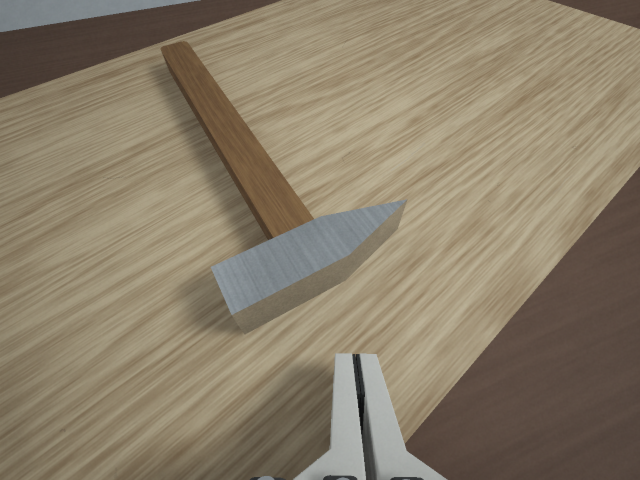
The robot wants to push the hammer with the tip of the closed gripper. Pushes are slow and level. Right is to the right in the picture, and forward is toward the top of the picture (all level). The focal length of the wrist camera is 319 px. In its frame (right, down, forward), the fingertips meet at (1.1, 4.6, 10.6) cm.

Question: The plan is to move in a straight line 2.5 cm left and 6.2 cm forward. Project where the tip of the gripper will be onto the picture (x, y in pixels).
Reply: (290, 227)

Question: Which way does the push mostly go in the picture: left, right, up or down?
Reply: up

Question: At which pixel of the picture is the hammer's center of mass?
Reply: (290, 239)

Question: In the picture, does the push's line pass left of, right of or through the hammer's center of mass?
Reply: Through it

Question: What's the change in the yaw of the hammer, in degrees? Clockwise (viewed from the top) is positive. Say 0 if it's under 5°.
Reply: 0
